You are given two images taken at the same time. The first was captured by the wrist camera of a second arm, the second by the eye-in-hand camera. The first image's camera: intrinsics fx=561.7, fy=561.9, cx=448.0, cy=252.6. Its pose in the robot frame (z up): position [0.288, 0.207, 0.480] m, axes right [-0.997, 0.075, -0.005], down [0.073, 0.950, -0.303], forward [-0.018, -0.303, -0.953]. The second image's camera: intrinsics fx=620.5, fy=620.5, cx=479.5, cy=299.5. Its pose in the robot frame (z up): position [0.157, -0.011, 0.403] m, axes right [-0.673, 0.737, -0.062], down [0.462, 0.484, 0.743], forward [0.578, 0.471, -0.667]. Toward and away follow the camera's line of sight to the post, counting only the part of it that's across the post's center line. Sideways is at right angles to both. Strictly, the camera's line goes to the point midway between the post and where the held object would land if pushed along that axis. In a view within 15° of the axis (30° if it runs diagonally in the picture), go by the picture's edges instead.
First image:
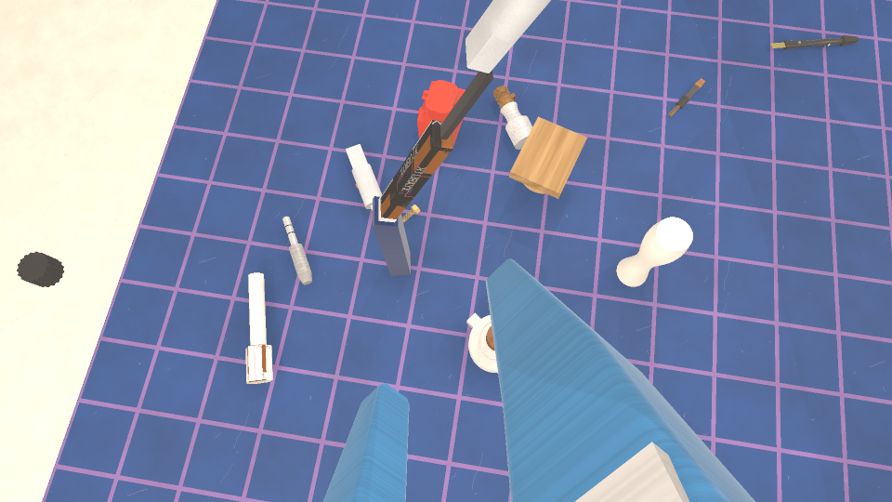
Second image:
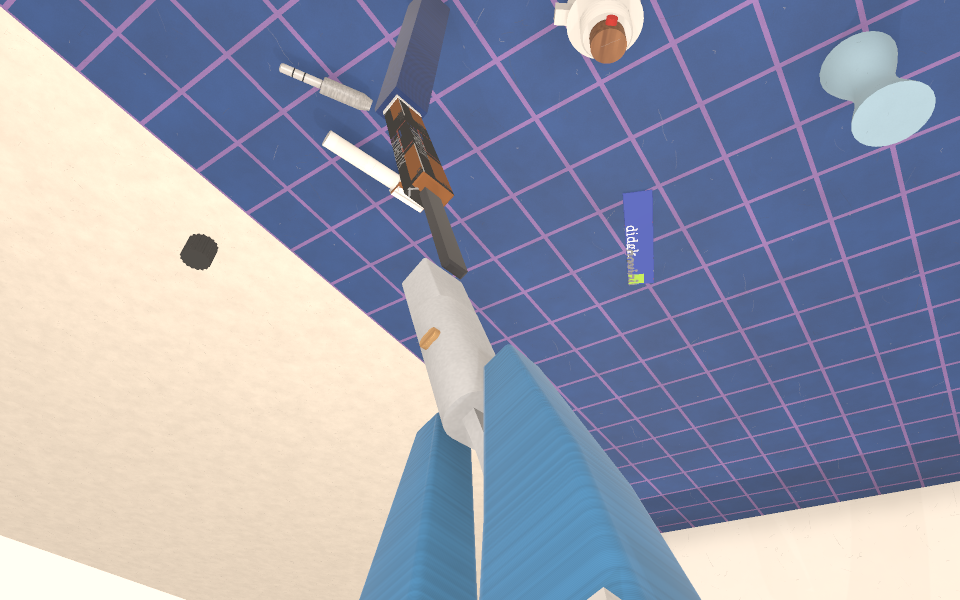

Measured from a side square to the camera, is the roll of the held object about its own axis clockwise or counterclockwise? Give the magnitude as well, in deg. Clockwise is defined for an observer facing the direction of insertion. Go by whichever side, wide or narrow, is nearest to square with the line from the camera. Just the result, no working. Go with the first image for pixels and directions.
33.9° counterclockwise
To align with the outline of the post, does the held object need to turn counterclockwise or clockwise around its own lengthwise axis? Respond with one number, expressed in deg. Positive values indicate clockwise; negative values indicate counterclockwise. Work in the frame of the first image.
0.0
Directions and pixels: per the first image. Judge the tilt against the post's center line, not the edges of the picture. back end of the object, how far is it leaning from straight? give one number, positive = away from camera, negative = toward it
+1.8°
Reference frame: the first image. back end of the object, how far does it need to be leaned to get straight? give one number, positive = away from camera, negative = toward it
-1.8°
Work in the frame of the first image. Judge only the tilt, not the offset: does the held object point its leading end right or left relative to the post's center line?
Left
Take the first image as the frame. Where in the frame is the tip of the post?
(490, 68)
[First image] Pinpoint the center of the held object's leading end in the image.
(477, 56)
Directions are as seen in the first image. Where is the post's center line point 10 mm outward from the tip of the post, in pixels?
(501, 54)
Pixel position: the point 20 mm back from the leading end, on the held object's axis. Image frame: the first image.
(501, 25)
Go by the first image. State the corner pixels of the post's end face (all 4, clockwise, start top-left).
(488, 62), (491, 63), (492, 75), (489, 74)
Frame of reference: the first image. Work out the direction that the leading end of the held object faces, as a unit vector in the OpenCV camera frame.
[-0.42, 0.29, 0.86]
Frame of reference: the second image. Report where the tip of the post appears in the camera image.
(455, 270)
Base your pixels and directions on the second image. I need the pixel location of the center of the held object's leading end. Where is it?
(432, 283)
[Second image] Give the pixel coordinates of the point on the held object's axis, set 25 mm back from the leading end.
(449, 329)
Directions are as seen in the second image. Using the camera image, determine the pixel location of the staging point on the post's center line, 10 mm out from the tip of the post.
(461, 288)
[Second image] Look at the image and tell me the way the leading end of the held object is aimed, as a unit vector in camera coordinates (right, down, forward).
[-0.24, -0.48, 0.84]
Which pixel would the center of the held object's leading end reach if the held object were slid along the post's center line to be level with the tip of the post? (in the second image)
(431, 280)
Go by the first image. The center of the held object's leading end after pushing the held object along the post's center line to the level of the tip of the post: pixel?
(475, 58)
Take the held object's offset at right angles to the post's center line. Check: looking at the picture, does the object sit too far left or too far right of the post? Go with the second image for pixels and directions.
Too far left
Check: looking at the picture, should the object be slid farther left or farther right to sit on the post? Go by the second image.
Farther right
